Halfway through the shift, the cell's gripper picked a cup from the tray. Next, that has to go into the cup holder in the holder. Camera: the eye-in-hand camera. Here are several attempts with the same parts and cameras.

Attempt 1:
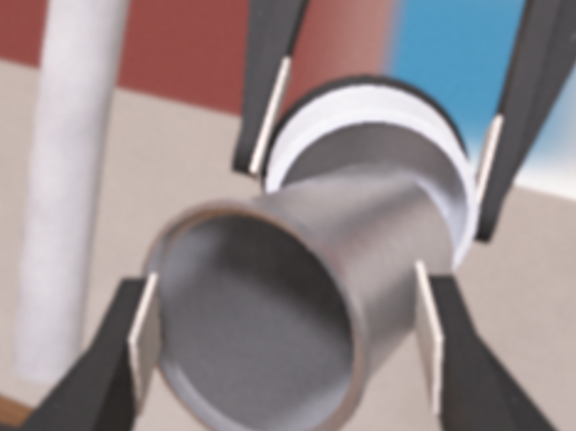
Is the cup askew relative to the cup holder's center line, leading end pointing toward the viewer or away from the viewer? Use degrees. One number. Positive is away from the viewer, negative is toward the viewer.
9
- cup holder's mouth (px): (371, 213)

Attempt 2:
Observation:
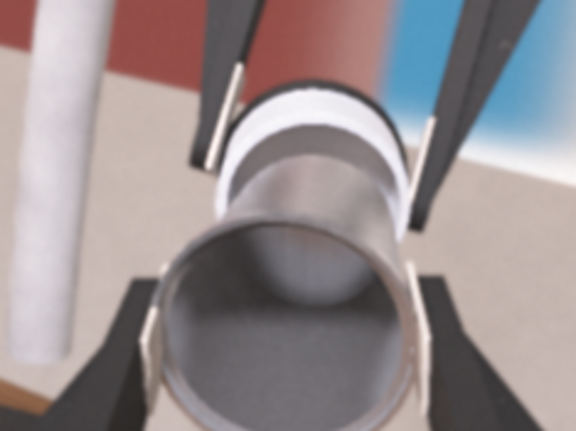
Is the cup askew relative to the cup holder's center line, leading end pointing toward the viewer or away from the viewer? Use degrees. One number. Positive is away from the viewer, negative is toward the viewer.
2
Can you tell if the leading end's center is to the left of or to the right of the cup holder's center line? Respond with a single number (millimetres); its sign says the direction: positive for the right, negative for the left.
-0.2
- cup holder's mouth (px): (313, 206)

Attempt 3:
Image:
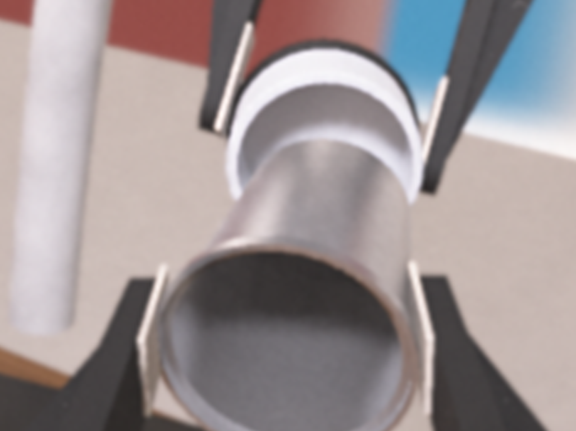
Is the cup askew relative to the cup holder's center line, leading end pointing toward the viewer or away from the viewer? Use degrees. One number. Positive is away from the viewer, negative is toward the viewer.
-6
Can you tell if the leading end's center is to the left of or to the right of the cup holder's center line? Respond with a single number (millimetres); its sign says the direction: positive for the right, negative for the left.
0.0
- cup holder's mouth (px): (324, 167)

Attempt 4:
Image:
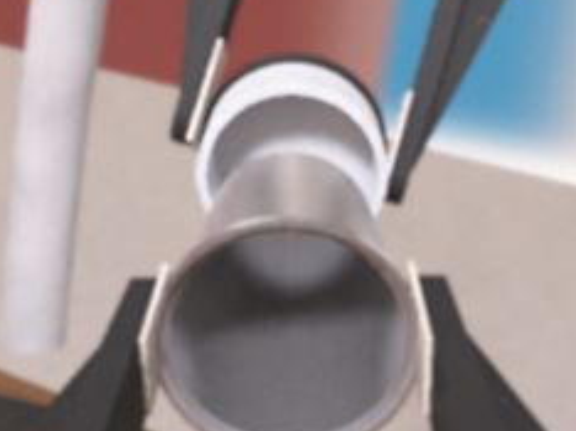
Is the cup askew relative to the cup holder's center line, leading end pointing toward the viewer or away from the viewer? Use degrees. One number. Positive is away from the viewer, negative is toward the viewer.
0
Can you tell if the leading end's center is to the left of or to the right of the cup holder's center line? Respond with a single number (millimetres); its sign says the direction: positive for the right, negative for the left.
0.0
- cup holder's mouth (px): (292, 177)
